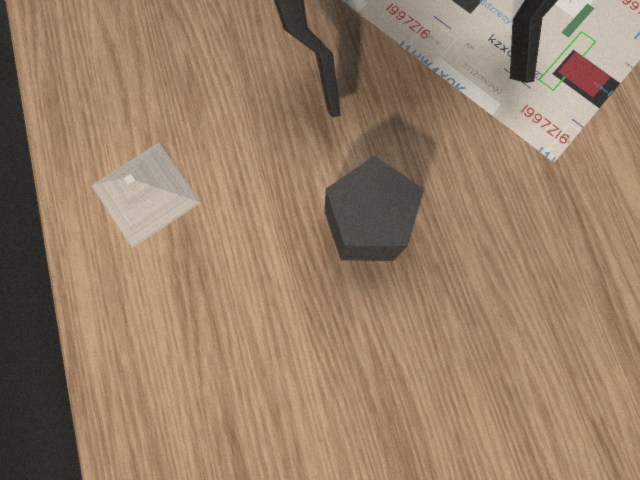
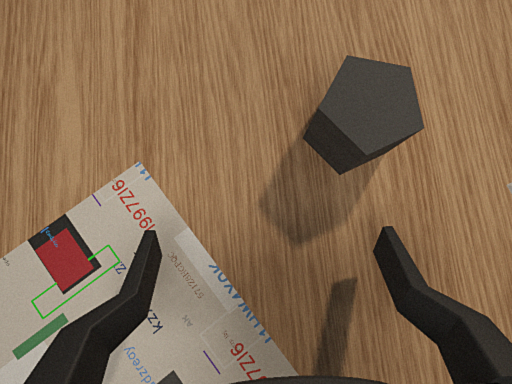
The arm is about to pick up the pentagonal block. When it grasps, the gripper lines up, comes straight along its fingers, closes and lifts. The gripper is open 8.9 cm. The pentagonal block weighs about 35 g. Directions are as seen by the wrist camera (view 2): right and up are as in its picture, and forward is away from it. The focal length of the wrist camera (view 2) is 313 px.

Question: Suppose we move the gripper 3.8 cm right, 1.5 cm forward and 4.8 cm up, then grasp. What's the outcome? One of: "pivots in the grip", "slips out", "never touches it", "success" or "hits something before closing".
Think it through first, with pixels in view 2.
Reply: Open fingertips: (254, 131) and (447, 131)
Their height above the table: 1.2 cm
Way in: clear.
The fingers overlap it by 2.7 cm from their tips.
Width at the pads: 4.0 cm
Once gripped, the pads press on it head-on.
Weight: about 35 g
Center of mass: (357, 119)
The pads can hold that.
Answer: success
